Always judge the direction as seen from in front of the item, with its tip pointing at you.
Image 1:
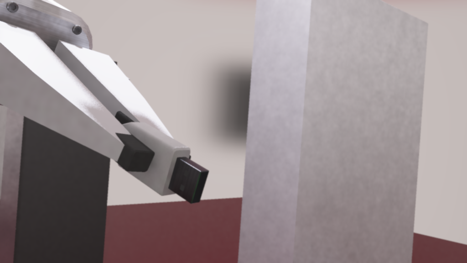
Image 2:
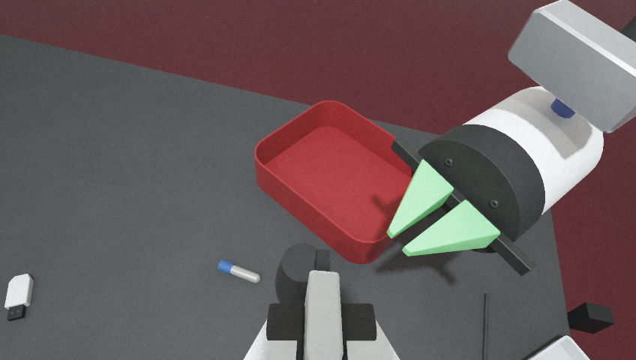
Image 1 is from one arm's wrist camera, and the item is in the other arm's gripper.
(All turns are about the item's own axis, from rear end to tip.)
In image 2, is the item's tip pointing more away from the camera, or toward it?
away
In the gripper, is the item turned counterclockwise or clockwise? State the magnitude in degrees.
counterclockwise, 7°
